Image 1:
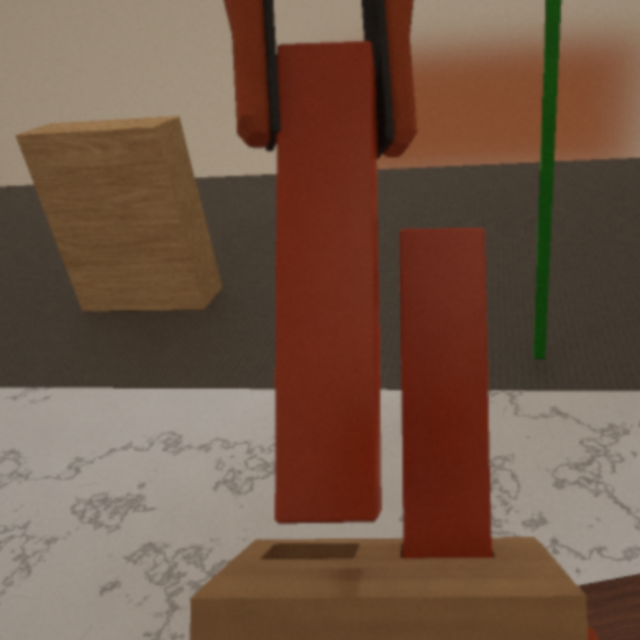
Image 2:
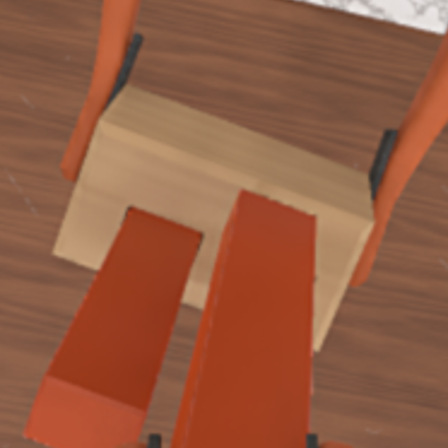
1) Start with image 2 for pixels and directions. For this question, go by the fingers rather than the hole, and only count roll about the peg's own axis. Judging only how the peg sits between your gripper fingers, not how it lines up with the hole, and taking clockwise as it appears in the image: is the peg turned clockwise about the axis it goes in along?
Yes

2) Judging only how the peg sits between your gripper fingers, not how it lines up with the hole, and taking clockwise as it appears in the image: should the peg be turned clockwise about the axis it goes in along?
No

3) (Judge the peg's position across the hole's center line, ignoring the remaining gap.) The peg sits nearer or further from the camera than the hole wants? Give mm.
Nearer, 16 mm.

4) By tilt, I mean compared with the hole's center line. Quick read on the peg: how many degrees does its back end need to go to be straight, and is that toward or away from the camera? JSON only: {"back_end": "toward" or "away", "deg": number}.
{"back_end": "toward", "deg": 3}

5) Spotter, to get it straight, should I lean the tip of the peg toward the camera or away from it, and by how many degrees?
Away from the camera, 3°
